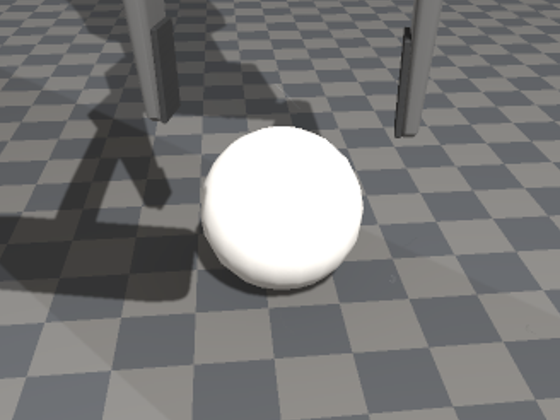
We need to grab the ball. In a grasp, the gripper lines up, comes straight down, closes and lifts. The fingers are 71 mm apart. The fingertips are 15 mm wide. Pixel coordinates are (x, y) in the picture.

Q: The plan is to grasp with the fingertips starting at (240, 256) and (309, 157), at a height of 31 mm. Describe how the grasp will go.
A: It's held firmly, and lifts cleanly.
